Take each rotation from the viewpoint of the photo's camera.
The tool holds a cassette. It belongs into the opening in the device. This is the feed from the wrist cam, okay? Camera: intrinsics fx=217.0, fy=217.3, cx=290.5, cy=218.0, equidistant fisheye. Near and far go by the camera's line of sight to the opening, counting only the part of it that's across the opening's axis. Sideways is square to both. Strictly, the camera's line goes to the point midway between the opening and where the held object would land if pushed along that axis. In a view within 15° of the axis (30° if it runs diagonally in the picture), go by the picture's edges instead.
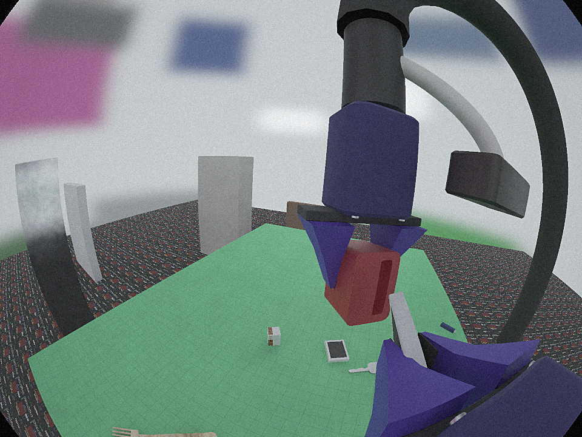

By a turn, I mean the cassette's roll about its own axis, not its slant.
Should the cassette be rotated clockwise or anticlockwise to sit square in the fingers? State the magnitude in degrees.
22.6 degrees clockwise
